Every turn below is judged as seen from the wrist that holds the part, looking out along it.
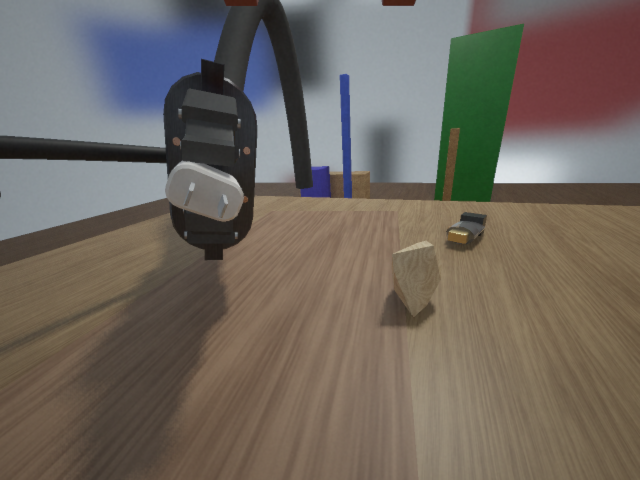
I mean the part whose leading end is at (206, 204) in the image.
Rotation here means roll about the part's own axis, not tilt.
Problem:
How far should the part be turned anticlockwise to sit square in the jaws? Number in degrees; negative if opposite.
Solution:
-19.3
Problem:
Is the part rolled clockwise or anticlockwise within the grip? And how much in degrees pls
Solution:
Anticlockwise, 19.3 degrees
